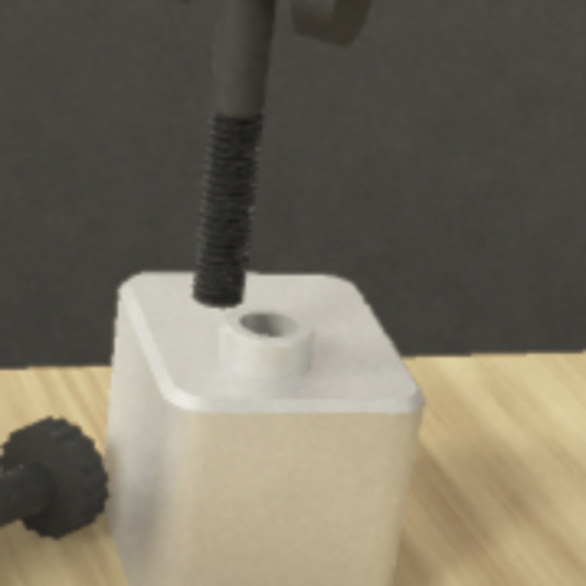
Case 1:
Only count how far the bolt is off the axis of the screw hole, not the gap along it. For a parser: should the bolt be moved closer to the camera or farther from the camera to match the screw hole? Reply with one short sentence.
It should be moved farther from the camera.

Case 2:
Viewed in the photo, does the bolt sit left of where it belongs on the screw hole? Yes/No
Yes

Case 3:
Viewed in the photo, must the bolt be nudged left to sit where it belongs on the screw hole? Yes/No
No
